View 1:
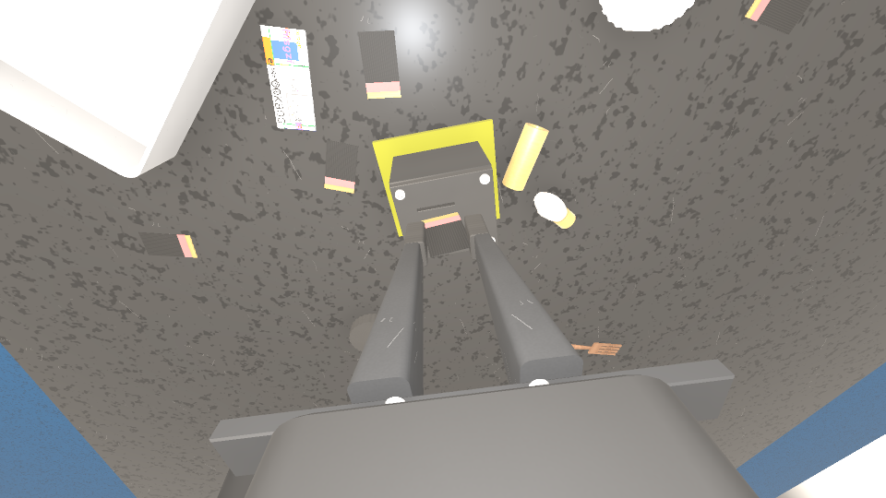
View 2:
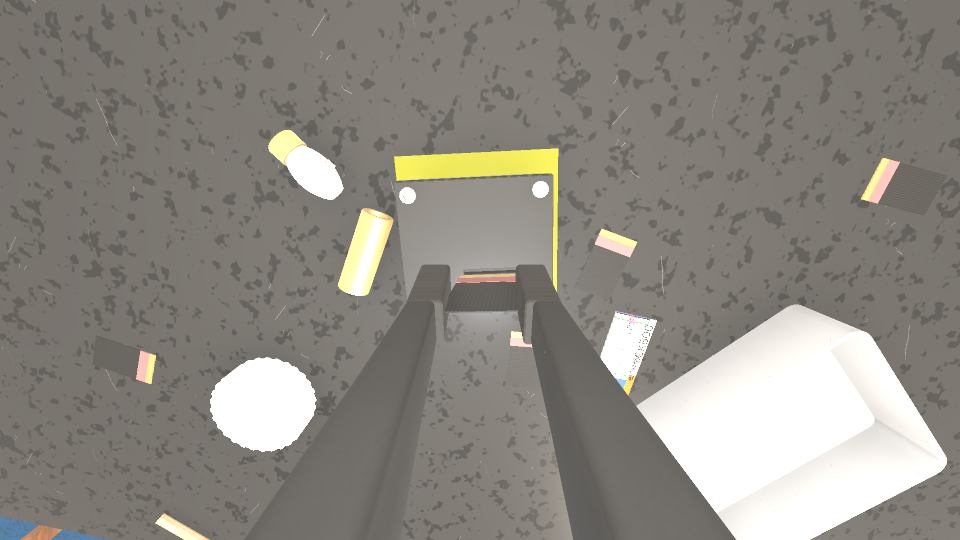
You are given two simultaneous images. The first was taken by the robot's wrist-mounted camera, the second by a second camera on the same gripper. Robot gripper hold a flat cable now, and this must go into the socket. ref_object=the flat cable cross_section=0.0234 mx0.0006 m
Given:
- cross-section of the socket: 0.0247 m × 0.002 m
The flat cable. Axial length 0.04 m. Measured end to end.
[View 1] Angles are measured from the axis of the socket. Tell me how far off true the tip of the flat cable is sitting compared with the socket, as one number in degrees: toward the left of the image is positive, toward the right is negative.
5°
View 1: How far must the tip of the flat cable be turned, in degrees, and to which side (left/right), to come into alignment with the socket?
5 degrees, right
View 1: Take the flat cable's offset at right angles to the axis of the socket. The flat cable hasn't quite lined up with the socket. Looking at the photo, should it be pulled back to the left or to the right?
It should be pulled back to the left.
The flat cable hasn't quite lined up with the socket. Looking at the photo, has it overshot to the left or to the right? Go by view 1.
It has overshot to the right.
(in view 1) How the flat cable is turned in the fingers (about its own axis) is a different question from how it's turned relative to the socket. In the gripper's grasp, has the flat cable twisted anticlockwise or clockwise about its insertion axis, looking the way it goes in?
Anticlockwise
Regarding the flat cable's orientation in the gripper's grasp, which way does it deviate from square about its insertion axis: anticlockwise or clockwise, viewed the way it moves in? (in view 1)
Anticlockwise
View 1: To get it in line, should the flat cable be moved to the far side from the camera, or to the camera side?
To the camera side, 1 mm.
